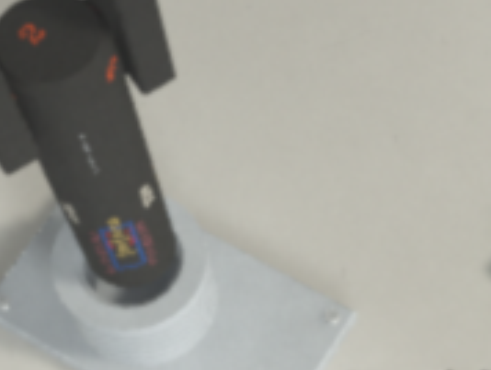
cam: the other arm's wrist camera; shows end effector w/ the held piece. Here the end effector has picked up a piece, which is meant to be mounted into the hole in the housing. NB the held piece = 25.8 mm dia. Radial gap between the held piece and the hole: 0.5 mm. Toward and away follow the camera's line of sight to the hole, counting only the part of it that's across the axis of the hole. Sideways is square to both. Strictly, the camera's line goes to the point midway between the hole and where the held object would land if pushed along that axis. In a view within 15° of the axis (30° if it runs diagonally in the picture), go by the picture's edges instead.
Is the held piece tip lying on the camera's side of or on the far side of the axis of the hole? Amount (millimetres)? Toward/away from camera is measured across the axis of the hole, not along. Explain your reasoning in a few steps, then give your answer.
Leading end at x=131, y=249, hole at x=129, y=258
Gap along the axis ≈ 2.2 mm
Pushed straight in, it lands at x=133, y=253
Its miss has a component of 3.9 px away from the camera
Scale that way ≈ 3.16 px/mm
Offset = 3.9 / 3.16 = 1.2 mm
Final answer: 1.2 mm to the far side
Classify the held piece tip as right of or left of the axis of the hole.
right
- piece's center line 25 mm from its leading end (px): x=113, y=203
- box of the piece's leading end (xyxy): [93, 215, 170, 284]
